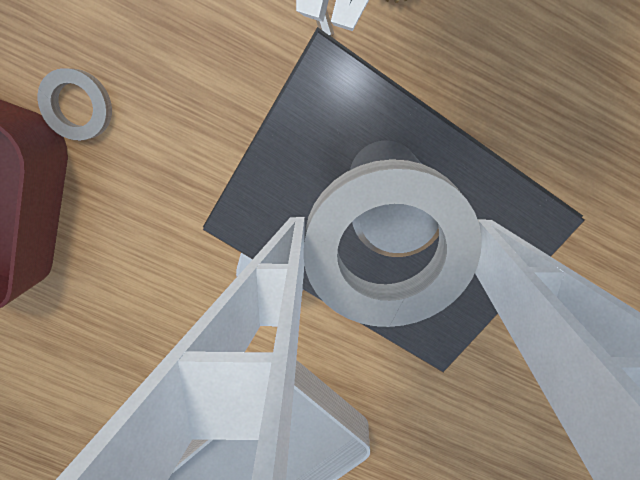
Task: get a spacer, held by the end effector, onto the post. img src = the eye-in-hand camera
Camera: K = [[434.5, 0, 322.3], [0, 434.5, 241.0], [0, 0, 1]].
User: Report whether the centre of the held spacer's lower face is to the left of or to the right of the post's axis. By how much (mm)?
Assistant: left, 5.1 mm

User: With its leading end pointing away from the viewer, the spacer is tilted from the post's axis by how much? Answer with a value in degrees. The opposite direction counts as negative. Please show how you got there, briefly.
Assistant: Leading end at (387, 240)
10 mm back along its center line: (392, 258)
If it were straight, that would be at (391, 255)
The difference has a component of 3.8 px away from the viewer
At about 3.78 px/mm, that's 3.8 / 3.78 = 1.0 mm
Its rear end leans asin(1.0 / 10) = 6° that way, so its leading end points toward the viewer
Answer: -6

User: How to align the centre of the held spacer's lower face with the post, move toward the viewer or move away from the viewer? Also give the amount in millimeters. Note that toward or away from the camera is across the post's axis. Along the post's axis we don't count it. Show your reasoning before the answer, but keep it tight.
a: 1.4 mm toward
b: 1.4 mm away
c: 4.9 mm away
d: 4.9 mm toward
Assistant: Leading end at (387, 240), post at (399, 215)
Gap along the axis ≈ 2.3 mm
Pushed straight on, it lands at (386, 237)
Its miss has a component of 17.1 px away from the viewer
Scale that way ≈ 3.52 px/mm
Offset = 17.1 / 3.52 = 4.9 mm
Answer: d

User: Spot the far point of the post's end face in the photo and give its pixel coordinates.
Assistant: (411, 251)

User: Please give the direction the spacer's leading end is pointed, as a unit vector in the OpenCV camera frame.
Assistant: [0.01, -0.44, 0.90]
